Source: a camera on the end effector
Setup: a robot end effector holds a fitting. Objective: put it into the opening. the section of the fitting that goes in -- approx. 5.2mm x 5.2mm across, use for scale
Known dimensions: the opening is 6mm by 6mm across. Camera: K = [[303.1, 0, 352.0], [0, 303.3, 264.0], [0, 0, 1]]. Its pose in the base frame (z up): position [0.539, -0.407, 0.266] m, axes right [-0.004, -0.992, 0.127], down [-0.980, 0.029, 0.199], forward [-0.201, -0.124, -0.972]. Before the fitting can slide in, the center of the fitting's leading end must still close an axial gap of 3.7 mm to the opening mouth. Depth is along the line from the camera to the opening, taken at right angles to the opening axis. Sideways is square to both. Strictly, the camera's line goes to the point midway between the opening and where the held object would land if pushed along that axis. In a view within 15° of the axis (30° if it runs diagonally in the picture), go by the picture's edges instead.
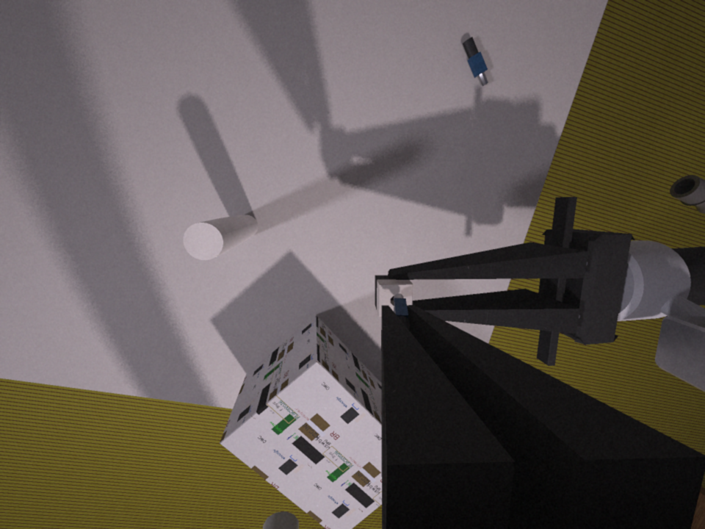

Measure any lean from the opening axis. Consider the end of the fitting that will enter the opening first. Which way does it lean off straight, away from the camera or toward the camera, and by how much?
Toward the camera, 7°
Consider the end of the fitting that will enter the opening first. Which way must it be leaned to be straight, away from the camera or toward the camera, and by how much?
Away from the camera, 7°
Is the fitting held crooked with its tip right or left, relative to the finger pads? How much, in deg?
7 degrees right
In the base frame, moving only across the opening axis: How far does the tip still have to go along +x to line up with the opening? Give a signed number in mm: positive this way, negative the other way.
-2.9
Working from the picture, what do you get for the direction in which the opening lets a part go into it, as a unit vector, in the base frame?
[-0.01, -0.10, -0.99]
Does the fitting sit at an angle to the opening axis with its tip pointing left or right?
right
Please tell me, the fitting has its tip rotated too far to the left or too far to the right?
Too far to the right.
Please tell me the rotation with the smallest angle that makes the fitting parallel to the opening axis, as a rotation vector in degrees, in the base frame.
[7, 11, -1]
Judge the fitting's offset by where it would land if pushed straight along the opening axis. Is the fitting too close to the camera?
Yes.
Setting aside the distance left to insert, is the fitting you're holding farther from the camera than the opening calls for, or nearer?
Nearer
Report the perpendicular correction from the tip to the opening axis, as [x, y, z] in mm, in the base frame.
[-2.9, 0.9, -0.1]
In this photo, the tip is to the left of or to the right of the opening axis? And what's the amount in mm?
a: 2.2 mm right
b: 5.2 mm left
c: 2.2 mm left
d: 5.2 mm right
a
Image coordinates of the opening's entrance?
(395, 300)
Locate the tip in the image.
(398, 297)
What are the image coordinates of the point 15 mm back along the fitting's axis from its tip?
(400, 312)
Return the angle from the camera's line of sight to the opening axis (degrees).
20
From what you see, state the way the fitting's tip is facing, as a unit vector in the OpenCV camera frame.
[0.09, -0.38, 0.92]
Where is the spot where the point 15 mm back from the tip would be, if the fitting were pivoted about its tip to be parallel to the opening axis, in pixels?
(403, 306)
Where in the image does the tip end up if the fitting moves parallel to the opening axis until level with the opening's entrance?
(397, 295)
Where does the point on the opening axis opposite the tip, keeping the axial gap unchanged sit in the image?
(396, 302)
